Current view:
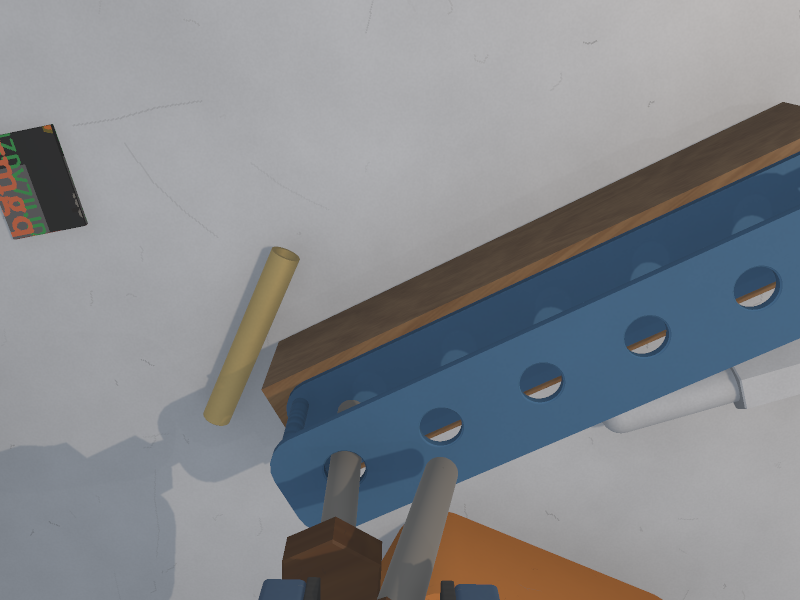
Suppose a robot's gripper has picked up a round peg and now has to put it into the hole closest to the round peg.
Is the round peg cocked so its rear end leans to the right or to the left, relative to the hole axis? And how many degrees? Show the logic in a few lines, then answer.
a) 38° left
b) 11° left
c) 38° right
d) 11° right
Tip at (441, 472)
30 mm back along its center line: (420, 539)
If it were straight, that would be at (449, 555)
The difference has a component of 27.3 px to the left
At about 4.92 px/mm, that's 27.3 / 4.92 = 5.5 mm
Its rear end leans asin(5.5 / 30) = 11° that way, so its tip points to the right
So: b

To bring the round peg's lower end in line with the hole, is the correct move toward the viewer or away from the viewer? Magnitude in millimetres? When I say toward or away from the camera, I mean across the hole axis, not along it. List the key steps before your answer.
Tip at (441, 472), hole at (441, 427)
Gap along the axis ≈ 10.6 mm
Pushed straight in, it lands at (439, 448)
Its miss has a component of 20.7 px away from the viewer
Scale that way ≈ 3.45 px/mm
Offset = 20.7 / 3.45 = 6.0 mm
So: 6.0 mm toward

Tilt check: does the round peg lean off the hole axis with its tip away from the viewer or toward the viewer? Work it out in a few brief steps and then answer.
Tip at (441, 472)
30 mm back along its center line: (420, 539)
If it were straight, that would be at (449, 555)
The difference has a component of 15.7 px toward the viewer
At about 4.04 px/mm, that's 15.7 / 4.04 = 3.9 mm
Its rear end leans asin(3.9 / 30) = 7° that way, so its tip points away from the viewer
So: away
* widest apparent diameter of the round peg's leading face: 34 px
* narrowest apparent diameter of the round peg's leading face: 30 px
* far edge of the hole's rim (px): (442, 446)
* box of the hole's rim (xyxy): [419, 408, 462, 446]
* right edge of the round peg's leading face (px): (458, 472)
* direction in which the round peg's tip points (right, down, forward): [0.20, -0.24, 0.95]
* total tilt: 13°
